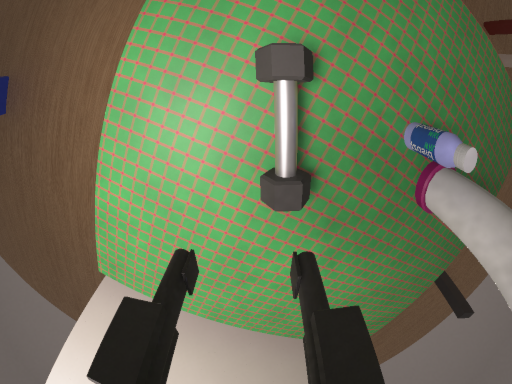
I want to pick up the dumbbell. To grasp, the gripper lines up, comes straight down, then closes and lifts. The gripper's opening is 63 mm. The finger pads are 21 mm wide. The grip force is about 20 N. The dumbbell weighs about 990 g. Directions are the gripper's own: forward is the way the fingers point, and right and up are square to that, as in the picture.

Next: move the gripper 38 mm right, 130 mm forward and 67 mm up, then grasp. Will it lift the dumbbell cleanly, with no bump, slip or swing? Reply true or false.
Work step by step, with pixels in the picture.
Open fingertips: (256, 127) and (313, 129)
Their height above the table: 15 mm
Way in: clear.
The fingers overlap it by 22 mm from their tips.
Width at the pads: 24 mm
Once gripped, the pads press on it head-on.
Weight: about 990 g
Center of mass: (286, 128), 1 mm horizontally from the middle of where it's gripped
The pads can hold that.
Answer: true

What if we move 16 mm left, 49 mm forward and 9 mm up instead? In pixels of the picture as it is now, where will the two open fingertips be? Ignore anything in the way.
(191, 211) and (265, 212)

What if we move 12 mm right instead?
(213, 261) and (308, 262)

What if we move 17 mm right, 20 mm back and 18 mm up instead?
(212, 264) and (329, 264)

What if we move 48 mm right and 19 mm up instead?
(270, 241) and (365, 237)
